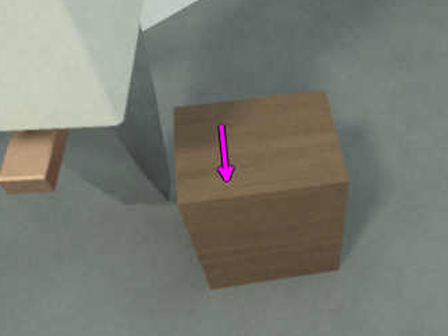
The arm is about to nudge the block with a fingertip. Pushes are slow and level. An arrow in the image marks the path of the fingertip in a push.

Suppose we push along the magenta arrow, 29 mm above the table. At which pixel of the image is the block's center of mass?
[264, 196]

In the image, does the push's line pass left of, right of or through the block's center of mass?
Left of it

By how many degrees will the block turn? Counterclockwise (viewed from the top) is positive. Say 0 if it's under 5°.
22
